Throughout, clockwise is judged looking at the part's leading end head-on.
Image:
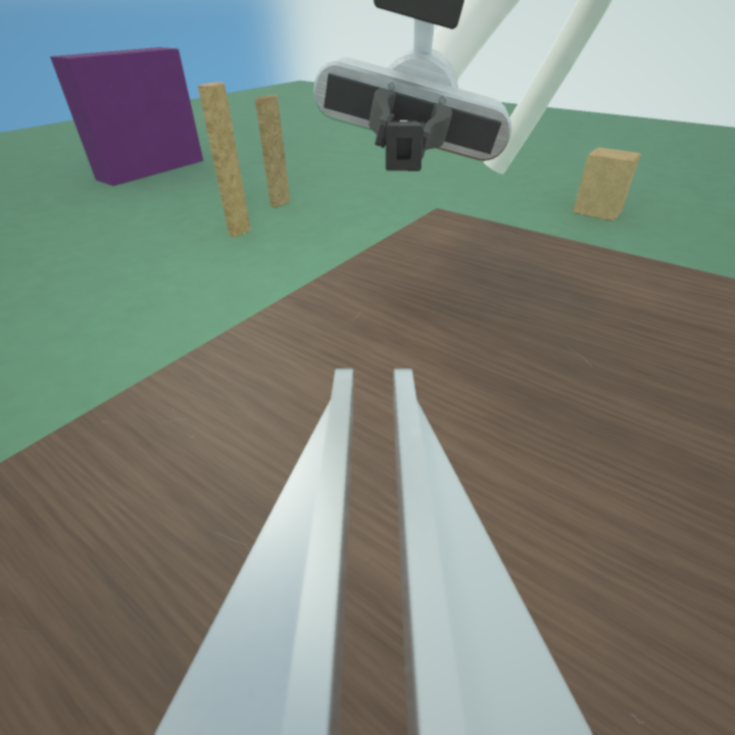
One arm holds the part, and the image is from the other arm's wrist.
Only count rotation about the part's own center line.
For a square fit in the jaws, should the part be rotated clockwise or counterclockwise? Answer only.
Clockwise
